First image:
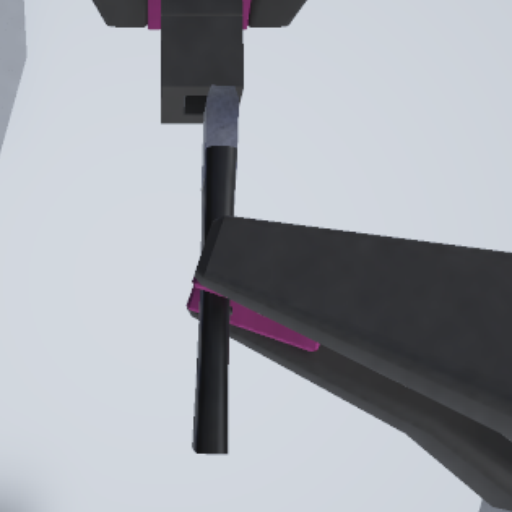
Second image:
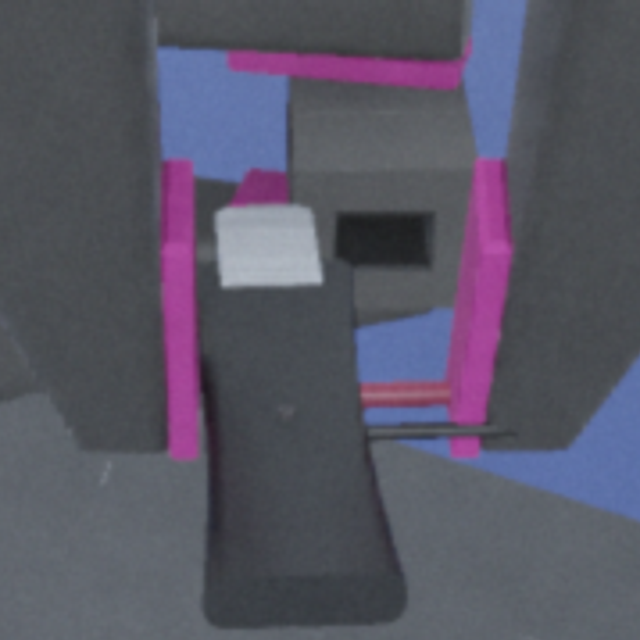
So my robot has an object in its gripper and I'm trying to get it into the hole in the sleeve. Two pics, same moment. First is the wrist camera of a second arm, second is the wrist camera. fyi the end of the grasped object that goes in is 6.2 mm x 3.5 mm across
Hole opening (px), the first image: (200, 106)
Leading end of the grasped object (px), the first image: (221, 92)
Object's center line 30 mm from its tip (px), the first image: (212, 358)
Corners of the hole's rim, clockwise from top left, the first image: (185, 96), (217, 96), (214, 115), (184, 115)
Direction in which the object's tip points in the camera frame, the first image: [0.04, -0.99, 0.12]
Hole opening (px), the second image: (384, 241)
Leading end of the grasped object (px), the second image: (261, 224)
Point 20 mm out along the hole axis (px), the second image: (401, 395)
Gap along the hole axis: 1.6 mm
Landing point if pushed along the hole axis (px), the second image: (261, 213)
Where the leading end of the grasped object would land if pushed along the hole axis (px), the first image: (221, 79)
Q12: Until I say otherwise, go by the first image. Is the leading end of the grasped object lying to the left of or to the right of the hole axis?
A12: Right
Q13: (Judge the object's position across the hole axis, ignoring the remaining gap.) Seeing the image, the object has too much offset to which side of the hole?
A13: The right
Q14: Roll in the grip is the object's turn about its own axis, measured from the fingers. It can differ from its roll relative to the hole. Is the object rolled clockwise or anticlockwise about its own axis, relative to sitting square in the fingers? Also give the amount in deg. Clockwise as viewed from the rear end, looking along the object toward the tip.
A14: 0 deg
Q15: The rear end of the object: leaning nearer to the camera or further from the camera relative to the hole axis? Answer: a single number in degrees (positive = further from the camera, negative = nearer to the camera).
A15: 3
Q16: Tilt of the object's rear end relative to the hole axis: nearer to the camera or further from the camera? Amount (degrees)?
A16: Further, 3 deg
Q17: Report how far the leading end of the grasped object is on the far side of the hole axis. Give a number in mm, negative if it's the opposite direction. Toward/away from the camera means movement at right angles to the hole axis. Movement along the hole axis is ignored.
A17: -8.1
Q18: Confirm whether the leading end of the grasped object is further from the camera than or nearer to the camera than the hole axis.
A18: Nearer
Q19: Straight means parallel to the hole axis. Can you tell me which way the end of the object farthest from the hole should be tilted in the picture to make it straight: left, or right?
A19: Right
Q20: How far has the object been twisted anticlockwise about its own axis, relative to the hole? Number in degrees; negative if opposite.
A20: 0
